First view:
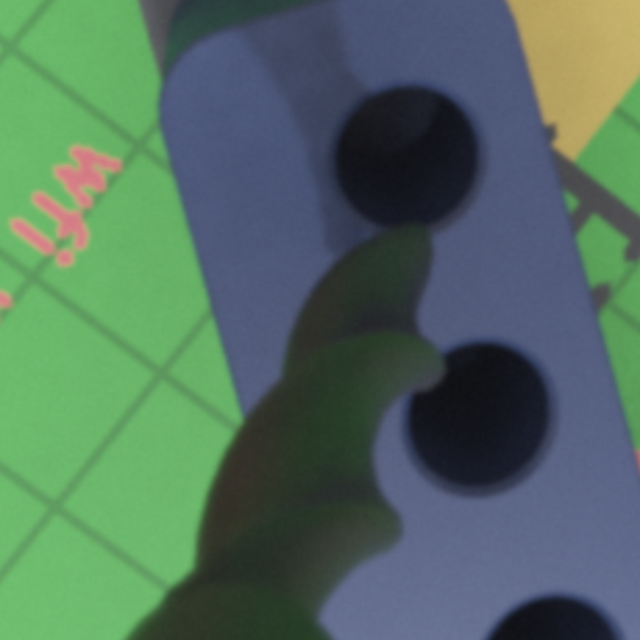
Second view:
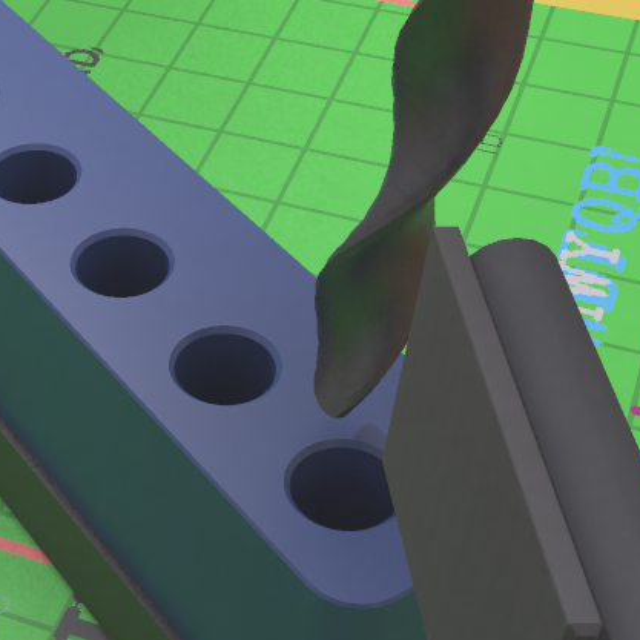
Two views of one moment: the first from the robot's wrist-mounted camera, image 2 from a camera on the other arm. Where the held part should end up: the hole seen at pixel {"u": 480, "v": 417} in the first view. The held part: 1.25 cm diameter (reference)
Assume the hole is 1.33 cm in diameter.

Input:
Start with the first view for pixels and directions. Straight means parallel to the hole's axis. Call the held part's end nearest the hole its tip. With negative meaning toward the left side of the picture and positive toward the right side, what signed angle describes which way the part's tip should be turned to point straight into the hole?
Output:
-11°

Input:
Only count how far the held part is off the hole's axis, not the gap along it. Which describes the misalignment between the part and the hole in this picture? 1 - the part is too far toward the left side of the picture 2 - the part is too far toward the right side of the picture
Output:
1

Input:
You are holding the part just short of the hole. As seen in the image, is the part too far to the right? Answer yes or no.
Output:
No

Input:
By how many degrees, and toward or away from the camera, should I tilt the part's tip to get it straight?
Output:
4 degrees, toward the camera.

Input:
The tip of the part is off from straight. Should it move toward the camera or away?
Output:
toward

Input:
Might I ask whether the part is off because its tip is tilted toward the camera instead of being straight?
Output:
No

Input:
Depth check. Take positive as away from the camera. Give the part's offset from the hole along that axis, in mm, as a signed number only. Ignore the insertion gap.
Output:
-16.4

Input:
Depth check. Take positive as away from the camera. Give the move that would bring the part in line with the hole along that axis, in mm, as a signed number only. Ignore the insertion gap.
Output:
+16.4

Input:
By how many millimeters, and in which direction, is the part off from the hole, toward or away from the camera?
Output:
16.4 mm toward the camera
